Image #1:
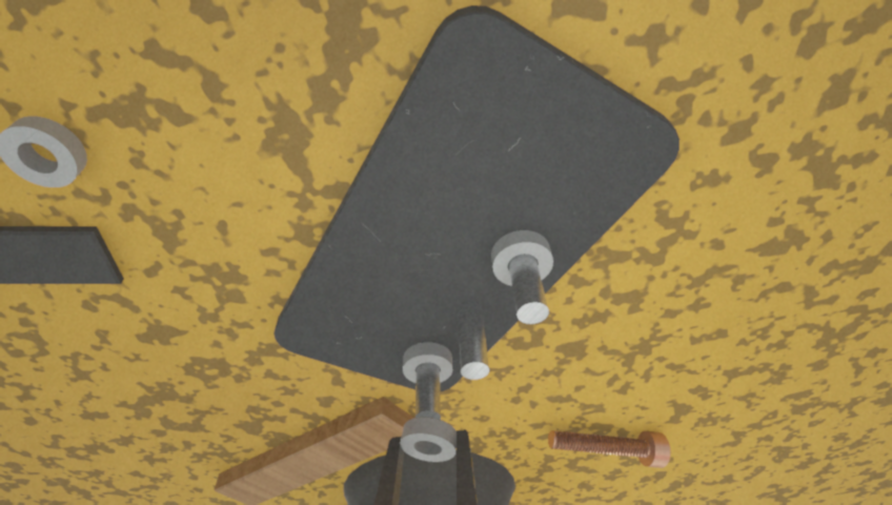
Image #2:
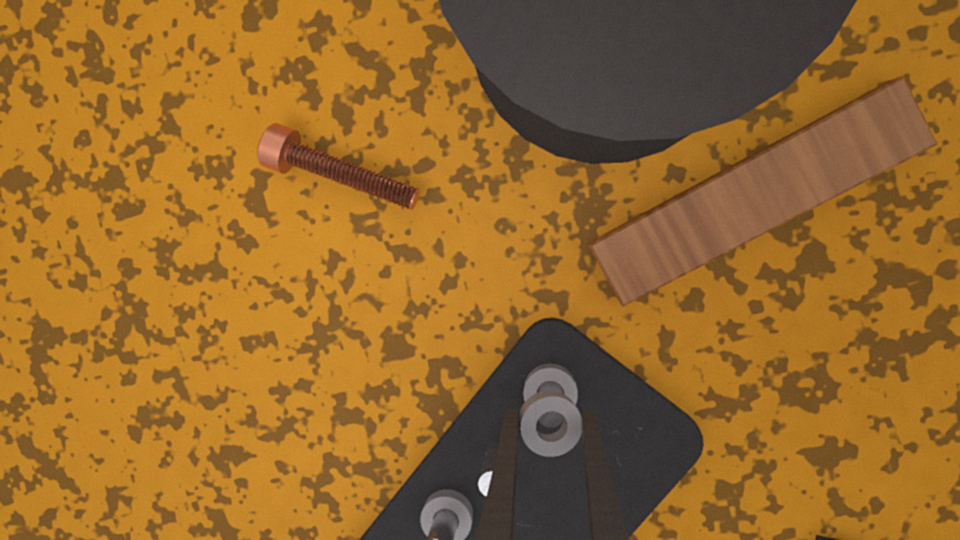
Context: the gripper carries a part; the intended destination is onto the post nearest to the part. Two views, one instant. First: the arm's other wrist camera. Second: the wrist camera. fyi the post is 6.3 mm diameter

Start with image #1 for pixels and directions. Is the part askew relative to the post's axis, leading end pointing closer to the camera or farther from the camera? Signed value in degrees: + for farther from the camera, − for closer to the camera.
-1.5

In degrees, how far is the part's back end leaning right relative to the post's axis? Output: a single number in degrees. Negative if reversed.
-9.9

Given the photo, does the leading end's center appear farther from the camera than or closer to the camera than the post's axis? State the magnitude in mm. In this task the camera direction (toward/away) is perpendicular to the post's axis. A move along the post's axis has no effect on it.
0.0 mm
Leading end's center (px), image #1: (430, 431)
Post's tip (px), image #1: (428, 417)
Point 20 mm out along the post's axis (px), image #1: (428, 500)
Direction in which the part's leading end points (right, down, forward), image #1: [0.14, -0.67, 0.73]
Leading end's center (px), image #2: (548, 419)
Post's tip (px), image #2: (550, 414)
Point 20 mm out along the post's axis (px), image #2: (551, 450)
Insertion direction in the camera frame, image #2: [0.10, -0.12, 0.99]
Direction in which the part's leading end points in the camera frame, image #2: [-0.07, -0.12, 0.99]
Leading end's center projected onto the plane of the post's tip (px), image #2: (548, 413)
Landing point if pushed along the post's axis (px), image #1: (430, 417)

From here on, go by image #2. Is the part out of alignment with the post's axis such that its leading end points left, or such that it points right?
Left

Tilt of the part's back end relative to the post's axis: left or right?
Right
